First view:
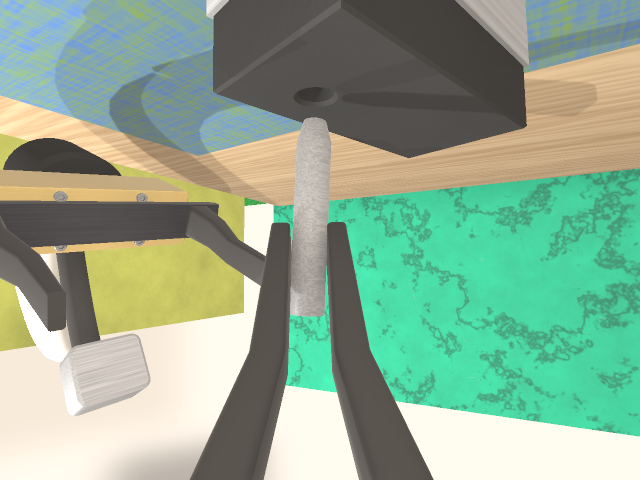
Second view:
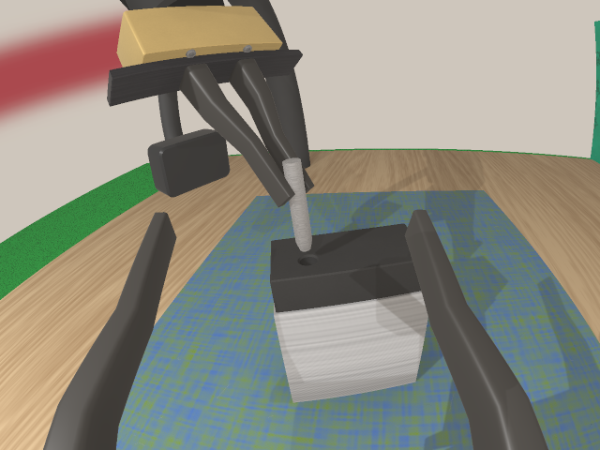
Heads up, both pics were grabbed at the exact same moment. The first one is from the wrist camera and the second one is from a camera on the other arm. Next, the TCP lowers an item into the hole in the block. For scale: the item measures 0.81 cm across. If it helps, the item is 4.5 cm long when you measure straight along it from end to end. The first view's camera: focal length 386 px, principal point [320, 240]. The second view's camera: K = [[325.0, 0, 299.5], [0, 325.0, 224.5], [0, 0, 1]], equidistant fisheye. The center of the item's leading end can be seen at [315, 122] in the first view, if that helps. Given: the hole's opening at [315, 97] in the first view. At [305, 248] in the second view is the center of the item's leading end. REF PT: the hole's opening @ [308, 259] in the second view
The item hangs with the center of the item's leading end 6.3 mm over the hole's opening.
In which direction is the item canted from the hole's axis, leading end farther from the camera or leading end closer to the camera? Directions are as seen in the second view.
Farther

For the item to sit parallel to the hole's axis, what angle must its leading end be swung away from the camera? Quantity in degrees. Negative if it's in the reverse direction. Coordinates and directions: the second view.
-2

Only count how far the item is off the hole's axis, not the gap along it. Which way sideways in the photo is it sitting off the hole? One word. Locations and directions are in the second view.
left

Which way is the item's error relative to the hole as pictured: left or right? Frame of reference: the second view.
Left

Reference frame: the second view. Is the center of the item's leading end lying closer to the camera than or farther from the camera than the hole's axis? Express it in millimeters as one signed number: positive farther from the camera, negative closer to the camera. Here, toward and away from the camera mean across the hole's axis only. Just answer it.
+0.4

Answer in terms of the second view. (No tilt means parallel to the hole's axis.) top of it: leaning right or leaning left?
left

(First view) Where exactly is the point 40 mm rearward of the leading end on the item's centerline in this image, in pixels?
[307, 293]

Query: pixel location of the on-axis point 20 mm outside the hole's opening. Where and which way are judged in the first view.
[316, 180]

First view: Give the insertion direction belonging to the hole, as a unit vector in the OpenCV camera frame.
[-0.01, -1.00, 0.08]

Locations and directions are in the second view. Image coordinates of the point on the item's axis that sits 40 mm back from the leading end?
[293, 170]

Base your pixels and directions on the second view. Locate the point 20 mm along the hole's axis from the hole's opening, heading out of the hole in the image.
[304, 223]

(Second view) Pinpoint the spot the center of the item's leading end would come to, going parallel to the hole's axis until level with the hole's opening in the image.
[306, 259]

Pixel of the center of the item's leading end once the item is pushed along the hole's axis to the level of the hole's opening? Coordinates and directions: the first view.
[314, 96]
